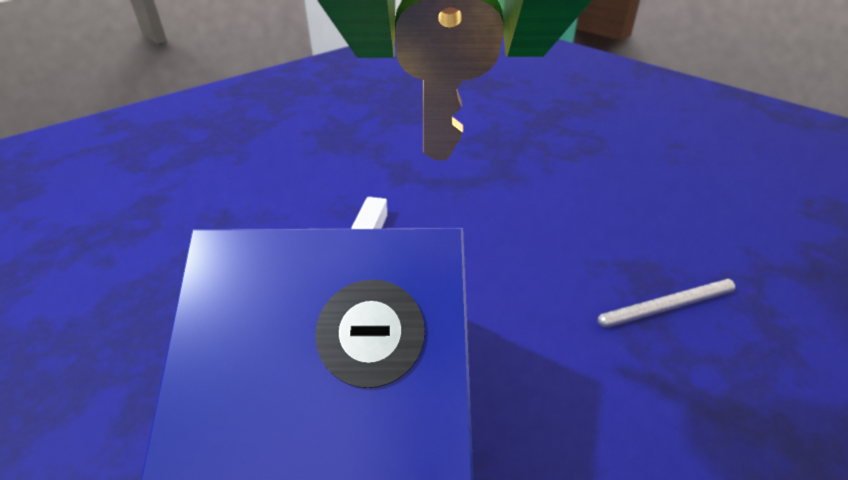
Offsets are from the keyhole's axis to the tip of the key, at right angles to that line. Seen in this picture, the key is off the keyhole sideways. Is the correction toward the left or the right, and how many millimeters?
Toward the left, 21.3 mm

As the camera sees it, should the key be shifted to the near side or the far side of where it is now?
the near side

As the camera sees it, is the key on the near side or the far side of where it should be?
the far side
